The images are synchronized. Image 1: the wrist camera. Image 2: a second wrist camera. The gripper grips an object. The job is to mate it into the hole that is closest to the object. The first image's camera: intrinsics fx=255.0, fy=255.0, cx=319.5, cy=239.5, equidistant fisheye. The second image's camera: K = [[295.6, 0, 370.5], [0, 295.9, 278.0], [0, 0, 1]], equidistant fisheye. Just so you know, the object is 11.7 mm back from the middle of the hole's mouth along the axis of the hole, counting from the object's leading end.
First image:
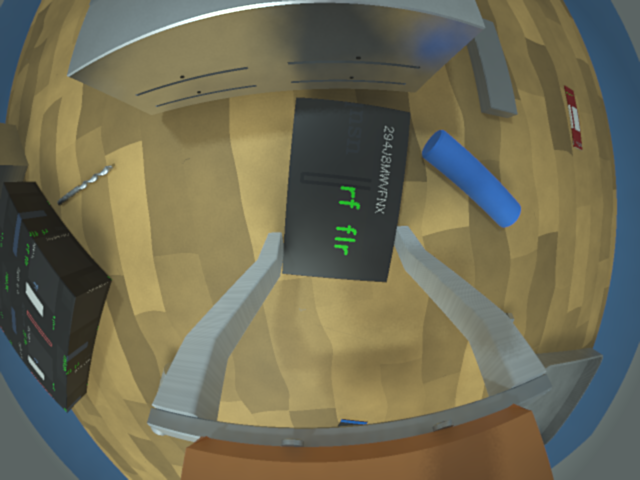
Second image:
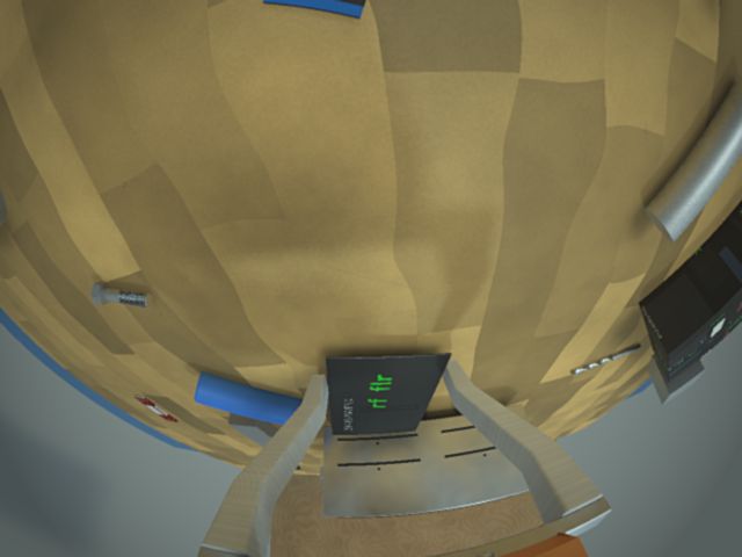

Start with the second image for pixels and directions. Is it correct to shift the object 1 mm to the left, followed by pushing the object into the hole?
Not yet. That move goes the wrong way. Swing the object's tail end 8° to the left and 7° toward the bottom of the picture, pivoting on its tip. Turn it 2° clockwise, as seen from its tail end. Move the object 1 mm to the right. Then slide it straight in.
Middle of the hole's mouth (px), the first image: (350, 80)
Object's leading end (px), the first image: (354, 102)
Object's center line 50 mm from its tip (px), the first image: (343, 207)
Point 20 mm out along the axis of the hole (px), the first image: (353, 119)
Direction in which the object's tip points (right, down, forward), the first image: [0.10, -0.96, -0.27]
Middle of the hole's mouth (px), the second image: (377, 438)
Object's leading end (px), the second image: (374, 433)
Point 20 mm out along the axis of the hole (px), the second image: (375, 430)
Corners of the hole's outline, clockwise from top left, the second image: (337, 438), (417, 433), (417, 436), (337, 441)
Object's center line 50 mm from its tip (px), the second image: (382, 397)
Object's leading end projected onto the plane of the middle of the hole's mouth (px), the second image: (375, 437)
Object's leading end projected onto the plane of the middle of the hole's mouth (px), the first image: (352, 81)

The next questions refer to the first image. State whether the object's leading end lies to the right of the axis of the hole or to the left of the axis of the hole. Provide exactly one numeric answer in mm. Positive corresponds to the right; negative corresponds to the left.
+1

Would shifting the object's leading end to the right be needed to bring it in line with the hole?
No
